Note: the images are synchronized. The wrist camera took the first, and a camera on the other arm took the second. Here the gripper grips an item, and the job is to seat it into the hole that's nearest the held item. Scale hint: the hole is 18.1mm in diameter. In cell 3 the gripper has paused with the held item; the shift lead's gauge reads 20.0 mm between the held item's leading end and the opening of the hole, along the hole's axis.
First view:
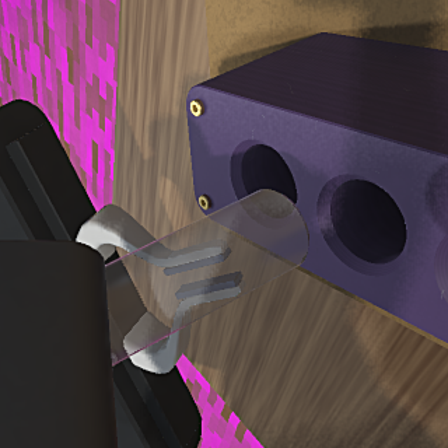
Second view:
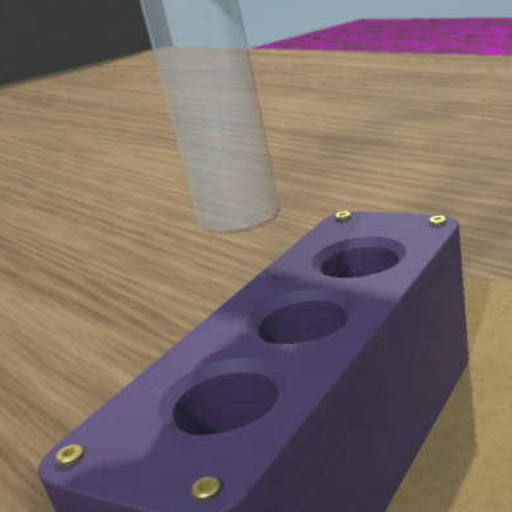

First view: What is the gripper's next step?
Shift the item 7 mm toward the bottom of the picture and 6 mm away from the viewer. Then slide it straight in.
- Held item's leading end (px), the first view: (280, 227)
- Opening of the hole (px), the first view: (359, 226)
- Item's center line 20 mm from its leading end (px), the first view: (191, 272)
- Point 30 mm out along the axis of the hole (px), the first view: (240, 290)
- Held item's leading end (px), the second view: (241, 219)
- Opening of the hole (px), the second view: (301, 314)
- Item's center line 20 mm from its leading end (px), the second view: (216, 113)
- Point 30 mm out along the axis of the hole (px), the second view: (271, 168)
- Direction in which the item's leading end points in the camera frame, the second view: [0.13, 0.87, 0.48]
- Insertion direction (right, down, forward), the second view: [0.12, 0.87, 0.48]
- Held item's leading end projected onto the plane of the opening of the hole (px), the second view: (262, 310)
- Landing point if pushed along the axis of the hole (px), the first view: (361, 185)

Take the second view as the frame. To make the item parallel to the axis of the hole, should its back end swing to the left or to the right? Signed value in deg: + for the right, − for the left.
0

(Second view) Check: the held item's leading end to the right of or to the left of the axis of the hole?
Left
